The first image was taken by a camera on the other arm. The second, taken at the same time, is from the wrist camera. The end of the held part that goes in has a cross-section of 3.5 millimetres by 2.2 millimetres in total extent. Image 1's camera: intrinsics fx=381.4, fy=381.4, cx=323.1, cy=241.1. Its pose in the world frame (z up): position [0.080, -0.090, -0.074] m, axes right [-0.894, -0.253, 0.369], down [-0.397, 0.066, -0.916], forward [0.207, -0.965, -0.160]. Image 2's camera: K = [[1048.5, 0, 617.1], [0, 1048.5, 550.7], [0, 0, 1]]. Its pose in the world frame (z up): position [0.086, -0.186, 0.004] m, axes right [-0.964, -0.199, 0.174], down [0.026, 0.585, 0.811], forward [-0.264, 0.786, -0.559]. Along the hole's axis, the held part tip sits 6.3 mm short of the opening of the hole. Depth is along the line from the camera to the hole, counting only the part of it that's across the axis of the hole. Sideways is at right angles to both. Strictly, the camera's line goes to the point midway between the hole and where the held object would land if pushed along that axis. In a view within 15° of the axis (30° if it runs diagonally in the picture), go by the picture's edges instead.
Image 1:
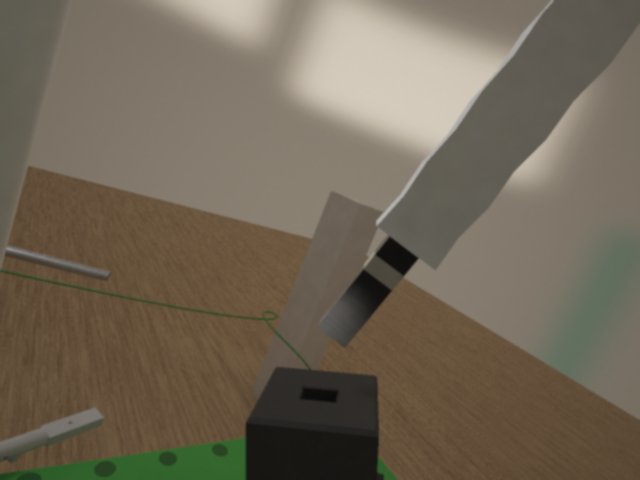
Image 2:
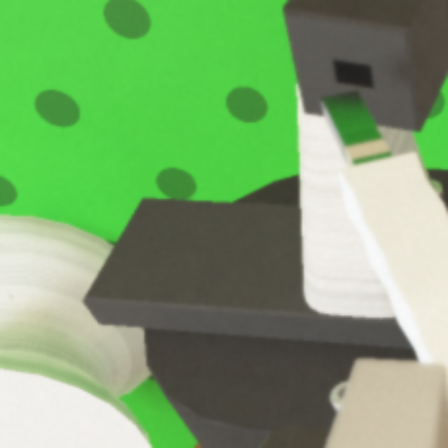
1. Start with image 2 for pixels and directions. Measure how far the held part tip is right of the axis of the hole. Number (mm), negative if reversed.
0.3
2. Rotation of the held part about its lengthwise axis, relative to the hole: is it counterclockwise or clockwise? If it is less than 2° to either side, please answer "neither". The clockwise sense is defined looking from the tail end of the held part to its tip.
neither
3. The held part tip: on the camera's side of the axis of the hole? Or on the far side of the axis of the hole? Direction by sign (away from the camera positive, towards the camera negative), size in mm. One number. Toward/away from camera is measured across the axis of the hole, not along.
-1.4
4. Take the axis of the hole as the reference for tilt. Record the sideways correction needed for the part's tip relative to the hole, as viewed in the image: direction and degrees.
Right, 29°
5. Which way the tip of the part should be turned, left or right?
It should be turned to the right.
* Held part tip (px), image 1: (332, 333)
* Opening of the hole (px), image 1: (319, 393)
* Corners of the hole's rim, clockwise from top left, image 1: (303, 386), (338, 389), (336, 401), (299, 398)
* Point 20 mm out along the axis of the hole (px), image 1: (325, 201)
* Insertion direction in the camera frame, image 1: [-0.03, 0.99, 0.14]
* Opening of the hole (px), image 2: (352, 75)
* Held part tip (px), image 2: (340, 104)
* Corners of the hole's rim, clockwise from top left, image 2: (332, 60), (369, 66), (373, 89), (336, 83)
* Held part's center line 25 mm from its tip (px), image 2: (430, 279)
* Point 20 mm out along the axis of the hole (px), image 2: (280, 202)
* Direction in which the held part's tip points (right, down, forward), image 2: [-0.42, -0.78, 0.47]
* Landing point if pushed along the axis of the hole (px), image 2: (361, 67)
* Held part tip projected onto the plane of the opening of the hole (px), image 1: (330, 389)
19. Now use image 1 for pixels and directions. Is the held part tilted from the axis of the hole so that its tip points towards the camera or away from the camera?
Away
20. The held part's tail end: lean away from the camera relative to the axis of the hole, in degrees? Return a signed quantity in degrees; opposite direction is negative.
-6
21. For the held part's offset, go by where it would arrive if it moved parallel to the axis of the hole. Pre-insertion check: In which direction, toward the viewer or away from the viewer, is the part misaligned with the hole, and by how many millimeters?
Away from the viewer, 0.9 mm
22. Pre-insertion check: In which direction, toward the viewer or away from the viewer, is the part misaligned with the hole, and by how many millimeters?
Away from the viewer, 0.9 mm
